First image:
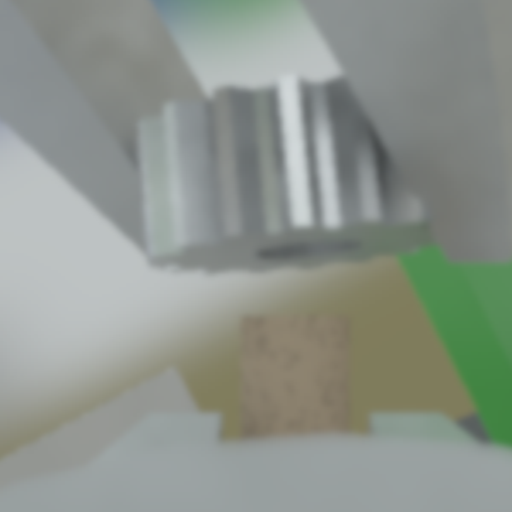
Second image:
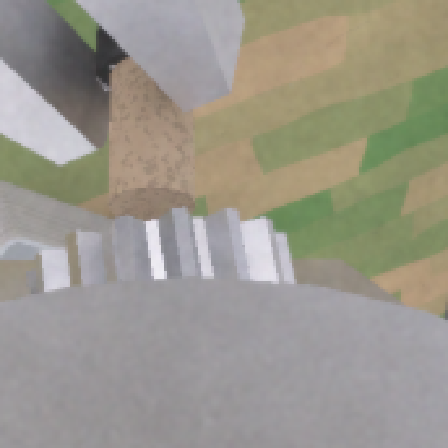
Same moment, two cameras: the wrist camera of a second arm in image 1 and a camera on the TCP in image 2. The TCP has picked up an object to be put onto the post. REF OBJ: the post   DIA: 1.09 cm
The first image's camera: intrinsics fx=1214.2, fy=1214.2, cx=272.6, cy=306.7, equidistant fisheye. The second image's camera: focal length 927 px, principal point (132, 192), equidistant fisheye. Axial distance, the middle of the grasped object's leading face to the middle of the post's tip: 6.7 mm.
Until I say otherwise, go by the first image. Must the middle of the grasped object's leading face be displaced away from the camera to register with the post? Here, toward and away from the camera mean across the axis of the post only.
no
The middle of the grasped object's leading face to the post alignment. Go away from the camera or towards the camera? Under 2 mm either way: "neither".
towards
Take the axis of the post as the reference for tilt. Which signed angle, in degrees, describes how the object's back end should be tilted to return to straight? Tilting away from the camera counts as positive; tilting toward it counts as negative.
-5°
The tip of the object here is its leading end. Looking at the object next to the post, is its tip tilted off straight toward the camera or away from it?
Its tip is tilted off toward the camera.
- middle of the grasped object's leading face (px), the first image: (307, 250)
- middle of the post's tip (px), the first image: (295, 315)
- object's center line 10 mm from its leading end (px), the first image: (297, 154)
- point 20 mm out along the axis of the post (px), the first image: (295, 117)
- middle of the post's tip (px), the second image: (152, 205)
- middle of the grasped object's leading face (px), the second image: (157, 263)
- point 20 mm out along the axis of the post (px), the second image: (152, 360)
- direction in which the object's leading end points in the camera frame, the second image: [-0.13, -0.90, 0.43]
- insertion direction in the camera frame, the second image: [0.00, -0.90, 0.43]
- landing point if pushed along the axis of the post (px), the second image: (157, 214)
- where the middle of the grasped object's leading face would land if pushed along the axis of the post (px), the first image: (307, 315)
